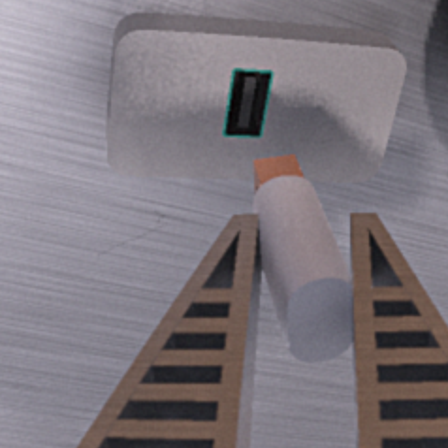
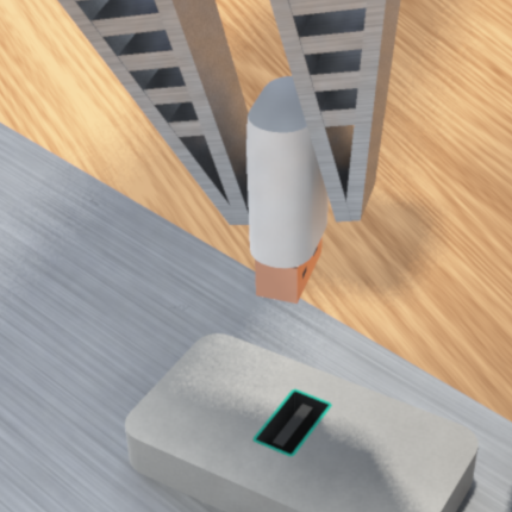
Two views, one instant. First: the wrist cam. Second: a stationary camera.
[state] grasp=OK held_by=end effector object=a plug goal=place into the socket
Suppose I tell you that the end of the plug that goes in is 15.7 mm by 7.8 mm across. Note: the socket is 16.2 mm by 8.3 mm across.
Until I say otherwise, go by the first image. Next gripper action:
Roll the plug 11.9° clockwise, as seen from its back end. Move the plug 0.9 mm to the right and 1.4 mm away from the viewer. Then slide it straight in.
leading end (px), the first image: (275, 191)
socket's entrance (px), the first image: (247, 104)
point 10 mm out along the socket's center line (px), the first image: (255, 125)
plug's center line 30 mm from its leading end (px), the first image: (312, 296)
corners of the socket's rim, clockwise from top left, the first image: (234, 70), (271, 72), (260, 136), (224, 134)
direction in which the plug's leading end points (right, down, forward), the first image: [-0.27, -0.60, 0.75]
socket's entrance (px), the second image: (292, 421)
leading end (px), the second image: (289, 274)
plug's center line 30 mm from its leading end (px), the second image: (288, 135)
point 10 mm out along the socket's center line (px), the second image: (293, 386)
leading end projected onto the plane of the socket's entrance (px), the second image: (288, 416)
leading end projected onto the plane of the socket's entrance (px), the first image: (241, 100)
